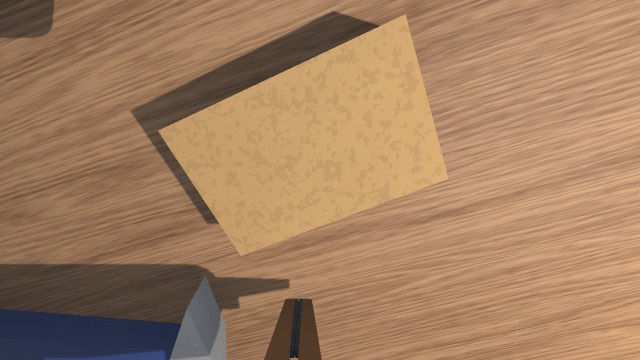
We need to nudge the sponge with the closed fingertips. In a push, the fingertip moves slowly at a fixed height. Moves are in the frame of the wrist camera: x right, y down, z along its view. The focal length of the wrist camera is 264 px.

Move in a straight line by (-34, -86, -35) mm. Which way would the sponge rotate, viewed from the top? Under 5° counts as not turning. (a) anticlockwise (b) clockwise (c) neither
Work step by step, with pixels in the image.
The push goes from (298, 301) to (211, 138).
In the image, it goes mostly up.
The center of mass is at (309, 146).
The push's line passes left of the center of mass.
Pushing up, left of the center of mass, turns it clockwise.
Answer: b

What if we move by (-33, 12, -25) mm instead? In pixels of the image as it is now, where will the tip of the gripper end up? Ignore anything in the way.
(223, 352)

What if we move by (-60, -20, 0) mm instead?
(191, 266)
